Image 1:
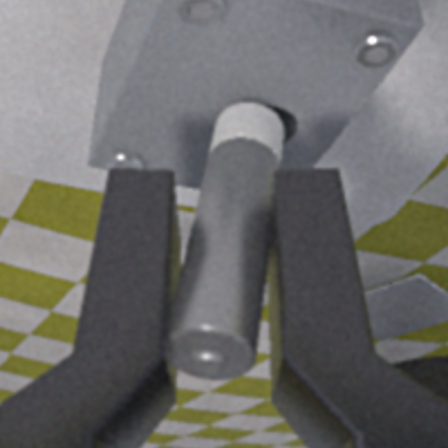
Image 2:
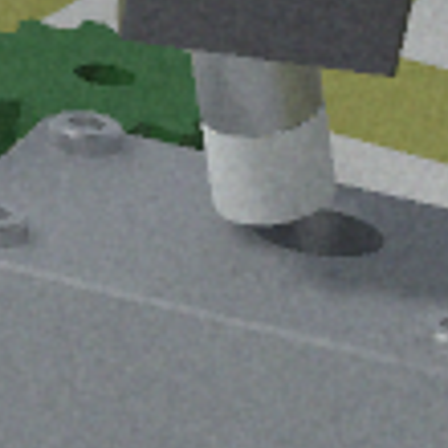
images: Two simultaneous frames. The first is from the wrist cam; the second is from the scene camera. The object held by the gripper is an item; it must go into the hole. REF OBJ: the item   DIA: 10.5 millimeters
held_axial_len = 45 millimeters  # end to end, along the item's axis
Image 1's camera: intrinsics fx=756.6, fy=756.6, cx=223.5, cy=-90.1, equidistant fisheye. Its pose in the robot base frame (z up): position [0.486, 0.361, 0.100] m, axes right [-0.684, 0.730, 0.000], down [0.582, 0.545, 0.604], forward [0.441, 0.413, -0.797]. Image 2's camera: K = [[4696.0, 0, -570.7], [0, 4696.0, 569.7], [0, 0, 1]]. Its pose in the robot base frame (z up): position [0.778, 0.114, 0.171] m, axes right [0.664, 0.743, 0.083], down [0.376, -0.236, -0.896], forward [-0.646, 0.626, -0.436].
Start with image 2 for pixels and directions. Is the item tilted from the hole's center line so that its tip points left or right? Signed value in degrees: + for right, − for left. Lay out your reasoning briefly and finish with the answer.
Tip at [275, 197]
10 mm back along its center line: [260, 95]
If it were straight, that would be at [294, 88]
The difference has a component of 32.0 px left
At about 11.9 px/mm, that's 32.0 / 11.9 = 2.7 mm
Its rear end leans asin(2.7 / 10) = 16° that way, so its tip points right
Answer: +16
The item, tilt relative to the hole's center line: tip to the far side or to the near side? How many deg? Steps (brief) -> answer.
If it were straight, the item would be seen about 70° from end-on
It's seen about 61° from end-on
Its rear end leans 70 - 61 = 9° to the near side, so its tip points to the far side
Answer: Far side, 9 degrees
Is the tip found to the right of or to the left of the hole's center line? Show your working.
Tip at [275, 197], hole at [317, 231]
Gap along the axis ≈ 3.5 mm
Pushed straight in, it lands at [269, 235]
Its miss has a component of 46.8 px left
Scale that way ≈ 11.7 px/mm
Offset = 46.8 / 11.7 = 4.0 mm
Answer: Left
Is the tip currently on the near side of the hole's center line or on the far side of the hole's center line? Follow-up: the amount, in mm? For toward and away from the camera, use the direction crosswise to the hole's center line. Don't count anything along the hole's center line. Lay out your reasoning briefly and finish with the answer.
Image 2: tip at [275, 197], hole at [317, 231]
Image 1: tip at [249, 128], hole at [262, 127]
Let g be the gap along the axis, d the offset away from image 2's camera, and s the offset to the right in image 2
s ≈ -4.0 mm
In image 2 it looks 2.3 mm out along the axis: 0.94 g + 0.35 d = 2.3
In image 1 it looks -1.9 mm across the axis (right is positive): 0.98 d - 0.2 s = -1.9
Solving: g = 3.5 mm, d = -2.8 mm
Answer: Near side, 2.8 mm
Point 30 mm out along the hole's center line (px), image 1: [268, 295]
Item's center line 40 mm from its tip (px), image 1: [213, 330]
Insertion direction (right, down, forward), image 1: [0.00, -0.60, 0.80]
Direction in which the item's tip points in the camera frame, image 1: [0.13, -0.34, 0.93]
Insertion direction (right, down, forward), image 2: [-0.08, 0.90, 0.44]
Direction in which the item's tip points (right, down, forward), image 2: [0.22, 0.83, 0.52]
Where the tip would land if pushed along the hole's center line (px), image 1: [249, 111]
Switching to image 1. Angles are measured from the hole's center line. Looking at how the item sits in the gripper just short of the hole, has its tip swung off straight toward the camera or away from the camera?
Its tip has swung 17° away from the camera.
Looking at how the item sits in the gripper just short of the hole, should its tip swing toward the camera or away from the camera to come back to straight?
Its tip should swing 17° toward the camera.
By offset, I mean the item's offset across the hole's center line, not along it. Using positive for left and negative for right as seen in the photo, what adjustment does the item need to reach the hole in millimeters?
-2.0 mm
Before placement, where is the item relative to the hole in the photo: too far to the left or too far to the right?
It's too far to the left.
